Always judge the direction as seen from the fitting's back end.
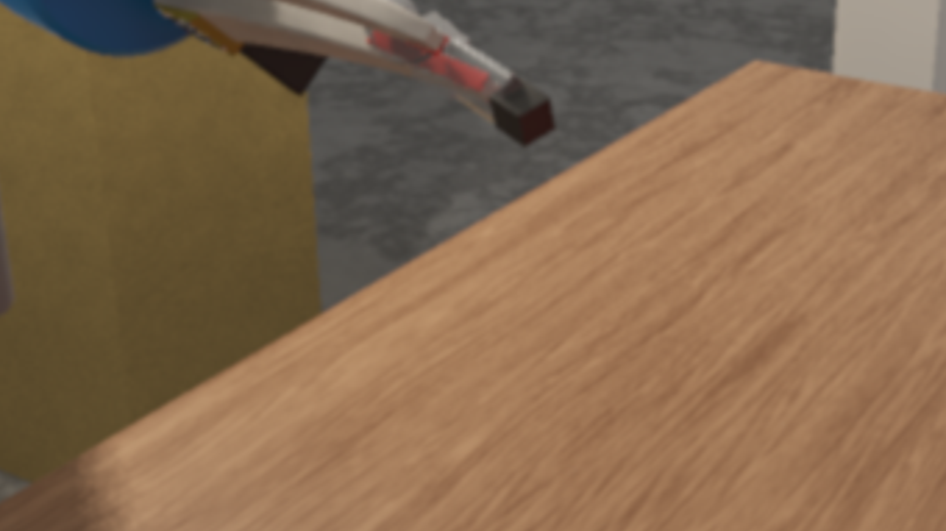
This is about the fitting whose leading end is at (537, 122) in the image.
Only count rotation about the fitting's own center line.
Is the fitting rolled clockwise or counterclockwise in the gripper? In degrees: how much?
29 degrees counterclockwise
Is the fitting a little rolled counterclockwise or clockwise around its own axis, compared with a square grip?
Counterclockwise
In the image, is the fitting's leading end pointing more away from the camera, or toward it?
Toward
